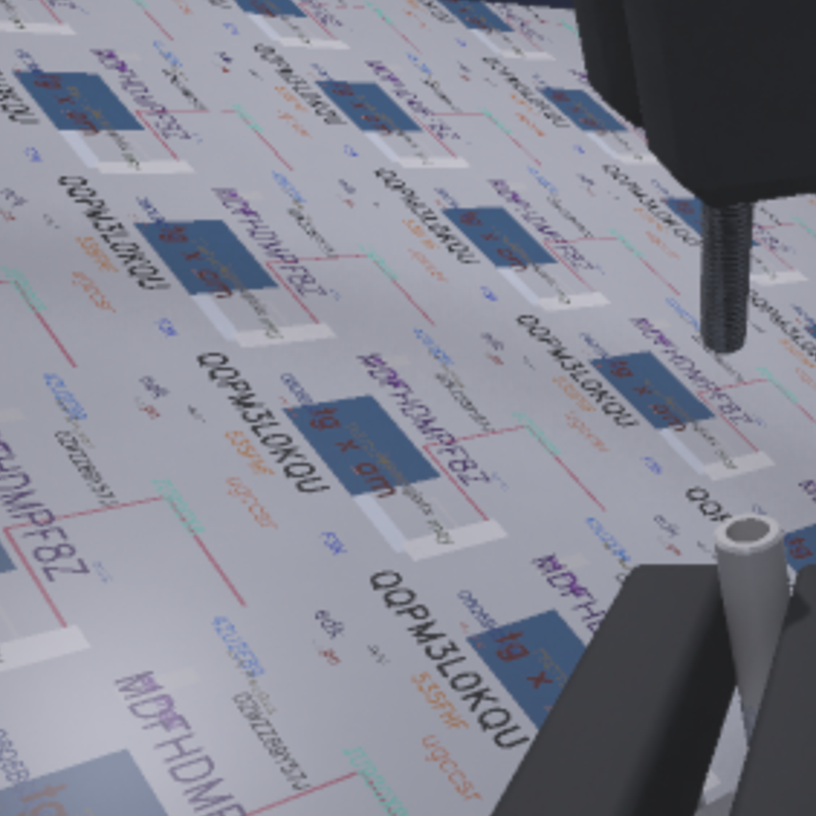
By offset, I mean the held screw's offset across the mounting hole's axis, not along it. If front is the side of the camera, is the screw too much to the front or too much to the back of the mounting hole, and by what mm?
Too much to the back, 1.5 mm.
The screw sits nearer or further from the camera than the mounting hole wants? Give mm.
Further, 1.5 mm.
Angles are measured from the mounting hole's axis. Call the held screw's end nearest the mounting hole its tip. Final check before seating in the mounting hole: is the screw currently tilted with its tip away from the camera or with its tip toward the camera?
It is tilted with its tip 26° away from the camera.
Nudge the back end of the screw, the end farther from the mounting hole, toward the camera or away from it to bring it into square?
Away from it
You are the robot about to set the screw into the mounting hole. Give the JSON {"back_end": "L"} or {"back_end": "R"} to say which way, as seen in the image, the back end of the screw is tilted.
{"back_end": "R"}
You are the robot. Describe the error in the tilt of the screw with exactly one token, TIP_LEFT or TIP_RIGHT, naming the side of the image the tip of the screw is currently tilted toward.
TIP_LEFT
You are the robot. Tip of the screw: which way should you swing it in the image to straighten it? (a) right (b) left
a
